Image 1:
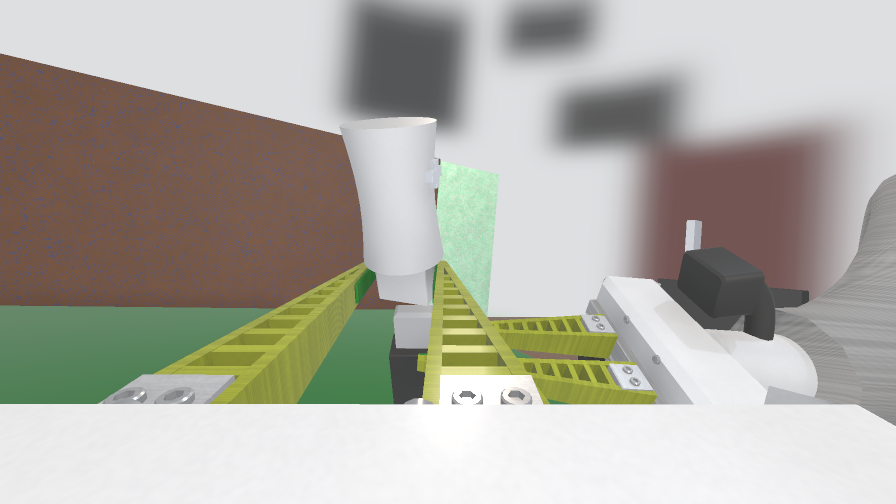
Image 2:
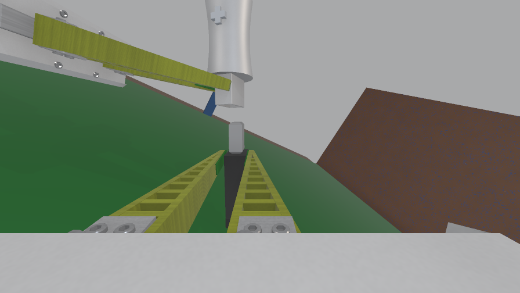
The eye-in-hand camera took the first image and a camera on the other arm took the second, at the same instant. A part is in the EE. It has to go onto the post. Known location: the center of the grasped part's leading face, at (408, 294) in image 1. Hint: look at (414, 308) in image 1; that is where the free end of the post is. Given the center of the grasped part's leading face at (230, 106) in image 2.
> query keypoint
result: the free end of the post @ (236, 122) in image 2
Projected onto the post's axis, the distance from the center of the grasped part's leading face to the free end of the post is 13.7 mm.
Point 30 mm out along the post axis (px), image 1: (412, 262)
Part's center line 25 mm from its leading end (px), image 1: (403, 252)
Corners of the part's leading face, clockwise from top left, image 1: (391, 283), (437, 289), (427, 306), (378, 298)
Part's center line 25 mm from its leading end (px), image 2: (230, 76)
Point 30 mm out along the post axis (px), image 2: (236, 86)
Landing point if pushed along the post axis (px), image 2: (231, 122)
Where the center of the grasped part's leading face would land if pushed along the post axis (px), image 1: (410, 314)
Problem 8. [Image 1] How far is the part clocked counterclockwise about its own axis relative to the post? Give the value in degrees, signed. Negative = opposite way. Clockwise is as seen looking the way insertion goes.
-18
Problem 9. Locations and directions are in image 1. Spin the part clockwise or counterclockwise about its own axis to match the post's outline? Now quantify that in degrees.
18 deg counterclockwise
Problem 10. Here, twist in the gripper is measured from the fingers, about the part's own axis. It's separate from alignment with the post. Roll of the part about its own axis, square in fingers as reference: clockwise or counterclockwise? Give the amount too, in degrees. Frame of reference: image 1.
18 deg clockwise
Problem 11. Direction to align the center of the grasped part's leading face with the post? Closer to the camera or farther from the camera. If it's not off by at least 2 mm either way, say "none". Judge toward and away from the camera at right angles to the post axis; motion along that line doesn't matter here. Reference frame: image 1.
Farther
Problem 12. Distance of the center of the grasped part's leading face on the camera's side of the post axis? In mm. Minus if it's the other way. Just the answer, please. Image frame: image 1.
5.1
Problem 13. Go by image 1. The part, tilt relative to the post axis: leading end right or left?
Right
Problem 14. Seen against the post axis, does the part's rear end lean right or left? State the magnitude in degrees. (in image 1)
3 deg left
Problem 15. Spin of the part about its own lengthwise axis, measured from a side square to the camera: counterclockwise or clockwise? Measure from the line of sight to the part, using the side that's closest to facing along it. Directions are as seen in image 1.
Clockwise
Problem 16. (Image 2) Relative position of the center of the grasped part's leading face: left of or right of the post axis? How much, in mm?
5.0 mm left
